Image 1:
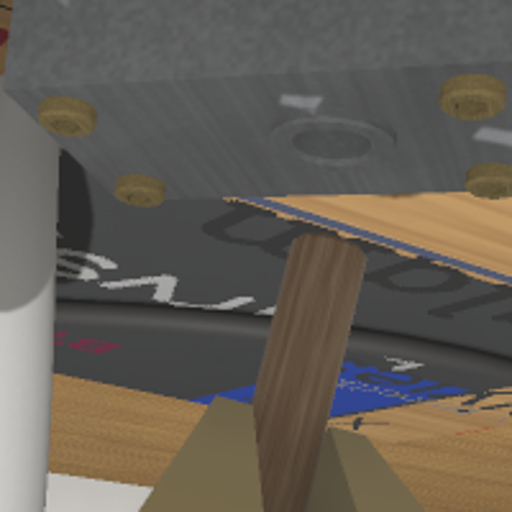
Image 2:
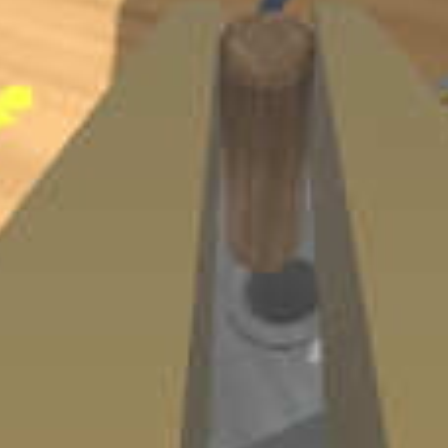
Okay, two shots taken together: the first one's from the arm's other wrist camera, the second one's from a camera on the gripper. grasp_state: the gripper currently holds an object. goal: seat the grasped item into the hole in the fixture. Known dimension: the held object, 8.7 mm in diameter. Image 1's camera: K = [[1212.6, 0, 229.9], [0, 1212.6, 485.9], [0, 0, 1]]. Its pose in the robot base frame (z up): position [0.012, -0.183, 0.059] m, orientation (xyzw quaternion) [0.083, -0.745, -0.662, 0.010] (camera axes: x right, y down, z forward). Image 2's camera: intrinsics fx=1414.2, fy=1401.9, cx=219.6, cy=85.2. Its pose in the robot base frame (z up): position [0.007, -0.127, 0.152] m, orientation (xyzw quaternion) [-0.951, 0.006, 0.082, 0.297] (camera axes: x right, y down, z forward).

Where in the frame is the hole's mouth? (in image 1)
[331, 148]

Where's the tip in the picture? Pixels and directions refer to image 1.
[330, 245]

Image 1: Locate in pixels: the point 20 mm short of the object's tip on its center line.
[289, 415]

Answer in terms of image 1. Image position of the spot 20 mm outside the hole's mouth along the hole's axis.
[316, 318]

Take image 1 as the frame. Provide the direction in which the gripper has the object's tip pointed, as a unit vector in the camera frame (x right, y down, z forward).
[0.24, -0.96, 0.13]

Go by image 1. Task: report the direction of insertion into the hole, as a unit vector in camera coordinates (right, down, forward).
[0.09, -0.99, 0.12]

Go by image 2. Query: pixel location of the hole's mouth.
[283, 287]

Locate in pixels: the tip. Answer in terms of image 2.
[262, 240]

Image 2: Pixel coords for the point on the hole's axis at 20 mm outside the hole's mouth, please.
[259, 203]

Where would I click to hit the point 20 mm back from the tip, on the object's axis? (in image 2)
[265, 143]

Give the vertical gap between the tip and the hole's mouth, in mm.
11.3

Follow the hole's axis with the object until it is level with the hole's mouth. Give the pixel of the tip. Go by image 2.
[275, 285]

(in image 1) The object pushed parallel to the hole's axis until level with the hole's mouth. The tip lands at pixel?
[338, 150]

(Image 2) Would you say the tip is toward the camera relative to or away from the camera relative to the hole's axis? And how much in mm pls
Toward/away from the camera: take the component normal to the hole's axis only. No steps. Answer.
0.4 mm away

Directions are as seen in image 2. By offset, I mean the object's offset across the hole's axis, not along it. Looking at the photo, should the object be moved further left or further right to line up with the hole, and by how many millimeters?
Further right, 0.8 mm

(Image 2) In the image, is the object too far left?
Yes

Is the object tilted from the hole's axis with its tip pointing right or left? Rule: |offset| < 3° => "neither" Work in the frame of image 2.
left

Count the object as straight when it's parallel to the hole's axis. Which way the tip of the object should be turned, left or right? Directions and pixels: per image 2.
It should be turned to the right.

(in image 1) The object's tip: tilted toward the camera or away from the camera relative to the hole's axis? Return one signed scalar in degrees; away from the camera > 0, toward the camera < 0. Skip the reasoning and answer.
1

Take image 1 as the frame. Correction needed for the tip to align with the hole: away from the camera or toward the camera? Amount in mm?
0.4 mm toward
